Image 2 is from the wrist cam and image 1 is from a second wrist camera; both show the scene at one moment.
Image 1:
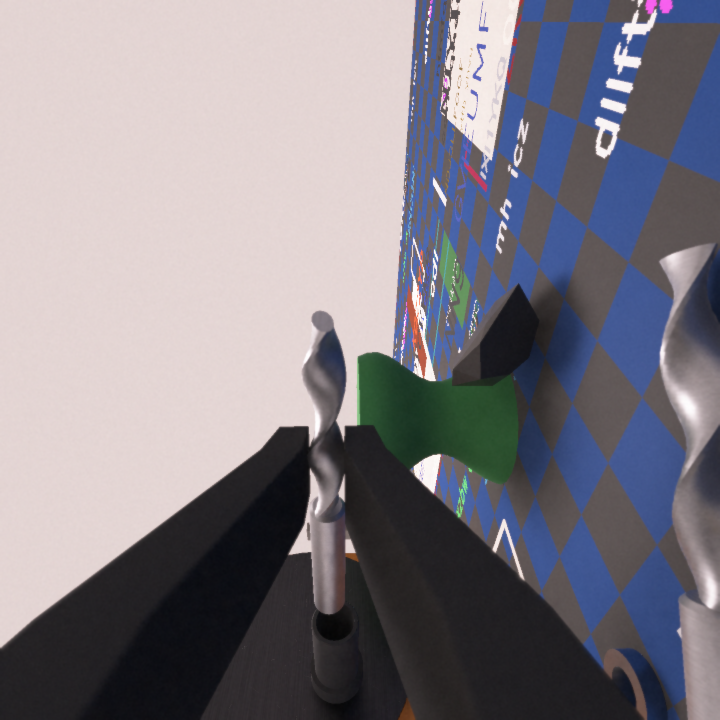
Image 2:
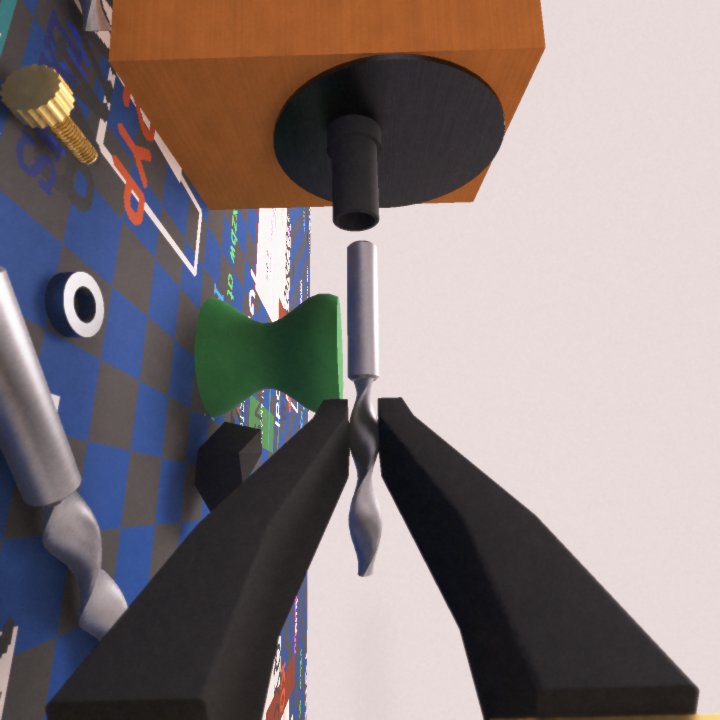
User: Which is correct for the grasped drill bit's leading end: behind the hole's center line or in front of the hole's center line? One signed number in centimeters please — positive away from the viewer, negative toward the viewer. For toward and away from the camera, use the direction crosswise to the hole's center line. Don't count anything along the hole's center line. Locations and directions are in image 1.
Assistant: 0.27

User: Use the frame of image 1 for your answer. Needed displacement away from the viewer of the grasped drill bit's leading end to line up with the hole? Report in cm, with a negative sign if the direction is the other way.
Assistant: -0.27

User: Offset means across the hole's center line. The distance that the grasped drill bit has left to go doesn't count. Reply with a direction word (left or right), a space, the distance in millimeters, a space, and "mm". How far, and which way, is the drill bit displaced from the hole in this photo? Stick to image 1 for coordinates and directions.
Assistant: left 1.8 mm

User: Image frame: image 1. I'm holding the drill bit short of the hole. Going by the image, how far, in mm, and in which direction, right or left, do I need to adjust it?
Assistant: 1.8 mm, right

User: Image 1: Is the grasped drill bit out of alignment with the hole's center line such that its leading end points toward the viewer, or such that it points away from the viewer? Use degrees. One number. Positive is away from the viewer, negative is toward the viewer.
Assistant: 3.0

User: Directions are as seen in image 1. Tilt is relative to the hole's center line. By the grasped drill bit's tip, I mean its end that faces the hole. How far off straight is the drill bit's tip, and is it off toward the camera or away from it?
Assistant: 3.0°, away from the camera

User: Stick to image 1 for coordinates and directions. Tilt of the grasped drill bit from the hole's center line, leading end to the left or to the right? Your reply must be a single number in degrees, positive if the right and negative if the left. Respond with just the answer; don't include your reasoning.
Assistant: -0.8

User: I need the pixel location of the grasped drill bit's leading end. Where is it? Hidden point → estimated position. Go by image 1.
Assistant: (329, 600)

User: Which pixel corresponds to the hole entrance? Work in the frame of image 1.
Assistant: (335, 621)

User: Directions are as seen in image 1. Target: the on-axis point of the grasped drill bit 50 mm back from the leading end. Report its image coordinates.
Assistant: (327, 517)

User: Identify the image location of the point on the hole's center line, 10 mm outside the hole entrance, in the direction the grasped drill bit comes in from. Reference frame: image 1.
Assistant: (334, 606)

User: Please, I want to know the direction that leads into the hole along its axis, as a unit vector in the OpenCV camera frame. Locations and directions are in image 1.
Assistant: [0.00, 0.88, 0.48]

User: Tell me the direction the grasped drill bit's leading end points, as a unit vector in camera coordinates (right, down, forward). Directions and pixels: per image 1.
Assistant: [-0.02, 0.85, 0.53]

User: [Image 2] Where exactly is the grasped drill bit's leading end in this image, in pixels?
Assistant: (361, 246)

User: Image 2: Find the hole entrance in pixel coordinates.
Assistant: (356, 221)

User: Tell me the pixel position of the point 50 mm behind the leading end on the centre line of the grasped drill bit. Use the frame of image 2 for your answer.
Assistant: (363, 364)

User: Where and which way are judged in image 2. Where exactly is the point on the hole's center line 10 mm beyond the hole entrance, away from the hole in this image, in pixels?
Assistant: (356, 244)

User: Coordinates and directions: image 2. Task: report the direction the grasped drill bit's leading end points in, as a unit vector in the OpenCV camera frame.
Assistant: [-0.01, -0.98, 0.22]

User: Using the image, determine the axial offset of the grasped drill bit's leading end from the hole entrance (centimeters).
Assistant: 0.96 cm

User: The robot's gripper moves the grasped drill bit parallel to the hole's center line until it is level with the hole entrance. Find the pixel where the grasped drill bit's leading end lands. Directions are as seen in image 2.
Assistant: (361, 224)

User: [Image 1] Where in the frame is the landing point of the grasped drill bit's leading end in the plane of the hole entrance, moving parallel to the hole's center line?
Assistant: (330, 614)

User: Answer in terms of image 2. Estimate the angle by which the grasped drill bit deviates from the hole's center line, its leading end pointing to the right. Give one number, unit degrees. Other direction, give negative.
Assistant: 0.9

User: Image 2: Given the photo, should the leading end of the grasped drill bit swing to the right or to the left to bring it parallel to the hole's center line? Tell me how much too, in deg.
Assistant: Left, 0.9°
